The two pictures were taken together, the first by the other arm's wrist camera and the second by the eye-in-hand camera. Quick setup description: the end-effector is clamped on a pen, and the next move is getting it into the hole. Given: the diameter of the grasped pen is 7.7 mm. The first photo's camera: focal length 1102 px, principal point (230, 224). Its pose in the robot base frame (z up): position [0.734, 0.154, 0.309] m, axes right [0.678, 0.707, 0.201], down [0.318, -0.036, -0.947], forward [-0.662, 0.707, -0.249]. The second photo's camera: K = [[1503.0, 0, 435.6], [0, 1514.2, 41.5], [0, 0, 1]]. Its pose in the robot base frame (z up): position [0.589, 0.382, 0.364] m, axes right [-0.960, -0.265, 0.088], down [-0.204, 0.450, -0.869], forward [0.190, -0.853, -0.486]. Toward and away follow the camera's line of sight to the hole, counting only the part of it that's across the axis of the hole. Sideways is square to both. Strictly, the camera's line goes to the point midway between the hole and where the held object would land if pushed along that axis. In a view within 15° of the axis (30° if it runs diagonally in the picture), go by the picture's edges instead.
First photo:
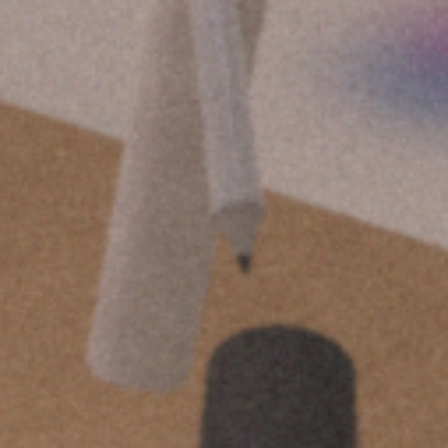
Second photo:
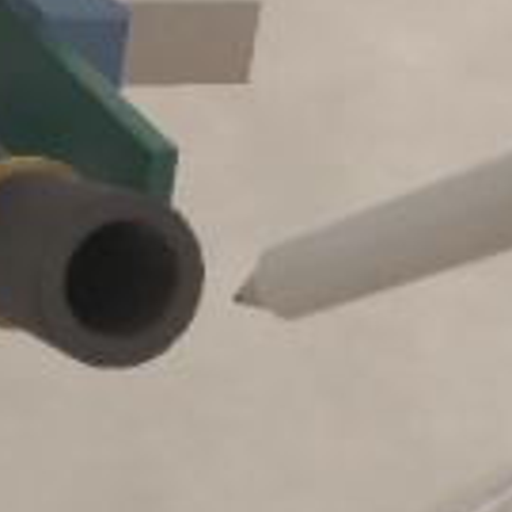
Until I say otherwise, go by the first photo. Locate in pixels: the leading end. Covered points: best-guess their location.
(245, 272)
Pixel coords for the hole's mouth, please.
(281, 373)
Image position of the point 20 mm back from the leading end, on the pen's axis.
(231, 155)
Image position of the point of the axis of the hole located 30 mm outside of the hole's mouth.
(287, 219)
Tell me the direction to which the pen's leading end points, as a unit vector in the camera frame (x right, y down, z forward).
[0.10, 0.86, -0.50]
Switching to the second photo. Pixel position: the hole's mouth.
(123, 280)
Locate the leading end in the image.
(236, 299)
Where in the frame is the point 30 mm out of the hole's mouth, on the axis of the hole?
(230, 322)
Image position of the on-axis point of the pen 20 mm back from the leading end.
(349, 258)
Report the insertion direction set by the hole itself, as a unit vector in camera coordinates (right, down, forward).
[-0.52, 0.01, 0.86]
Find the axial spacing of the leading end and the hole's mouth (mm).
18.3
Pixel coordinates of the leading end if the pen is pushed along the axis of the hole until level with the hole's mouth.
(171, 276)
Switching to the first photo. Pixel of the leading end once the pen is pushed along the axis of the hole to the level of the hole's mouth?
(238, 371)
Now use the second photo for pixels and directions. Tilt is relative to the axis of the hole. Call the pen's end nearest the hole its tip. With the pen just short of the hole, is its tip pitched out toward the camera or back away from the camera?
Out toward the camera
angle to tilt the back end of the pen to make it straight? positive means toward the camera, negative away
+2°
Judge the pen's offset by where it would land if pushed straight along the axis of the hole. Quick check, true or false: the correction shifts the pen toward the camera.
True
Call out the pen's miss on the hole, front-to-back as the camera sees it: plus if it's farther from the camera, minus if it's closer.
+5.2 mm
